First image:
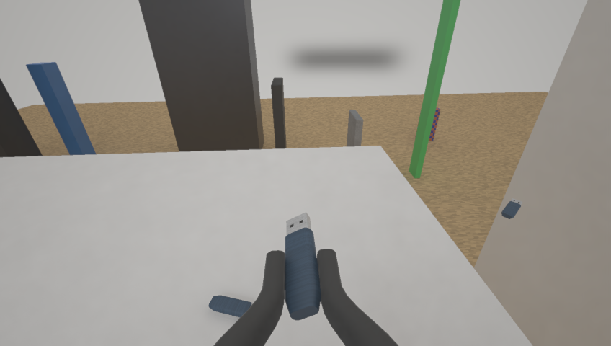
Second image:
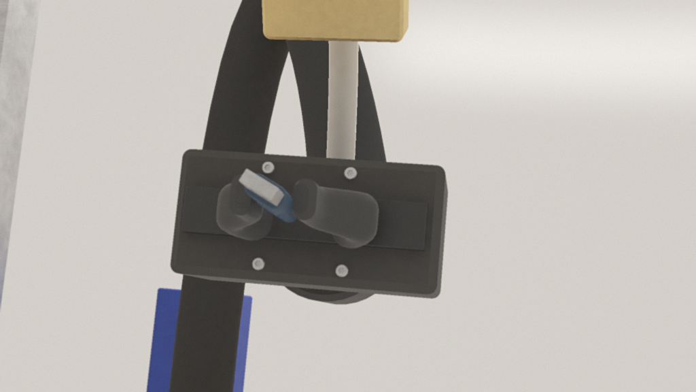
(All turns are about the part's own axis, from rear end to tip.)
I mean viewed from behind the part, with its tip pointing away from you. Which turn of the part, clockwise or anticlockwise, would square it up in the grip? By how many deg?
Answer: Clockwise, 27 deg
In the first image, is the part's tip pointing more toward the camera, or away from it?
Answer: Away
